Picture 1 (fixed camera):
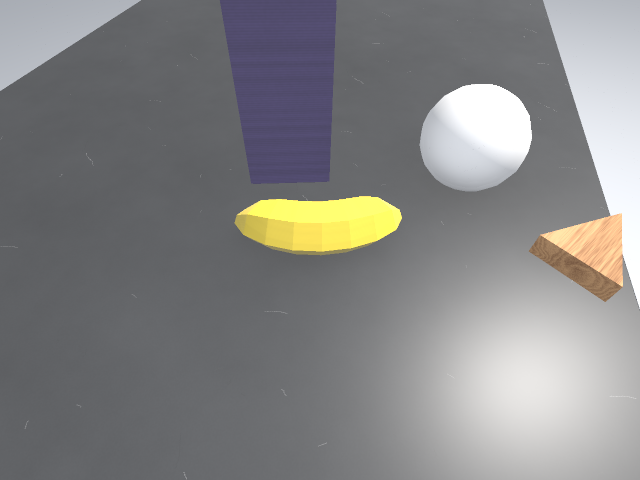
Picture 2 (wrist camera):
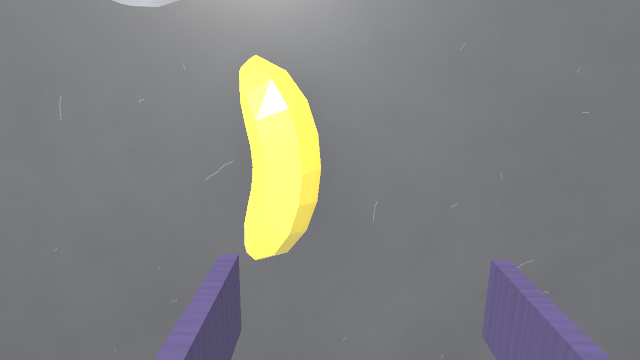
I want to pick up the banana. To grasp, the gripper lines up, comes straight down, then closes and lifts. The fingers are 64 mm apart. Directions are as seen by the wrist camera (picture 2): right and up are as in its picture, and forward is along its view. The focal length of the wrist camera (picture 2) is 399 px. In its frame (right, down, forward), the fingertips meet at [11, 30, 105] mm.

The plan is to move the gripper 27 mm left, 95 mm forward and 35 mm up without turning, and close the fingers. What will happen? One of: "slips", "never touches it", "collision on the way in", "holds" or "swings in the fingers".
holds
